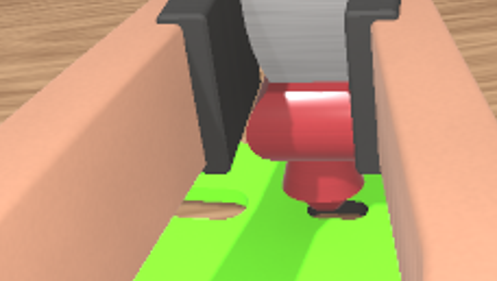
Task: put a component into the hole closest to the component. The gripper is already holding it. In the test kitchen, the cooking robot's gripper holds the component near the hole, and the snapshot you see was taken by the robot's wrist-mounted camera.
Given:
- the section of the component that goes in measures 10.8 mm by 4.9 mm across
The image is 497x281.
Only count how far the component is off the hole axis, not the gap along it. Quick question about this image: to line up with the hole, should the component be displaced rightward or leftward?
It should be displaced rightward.
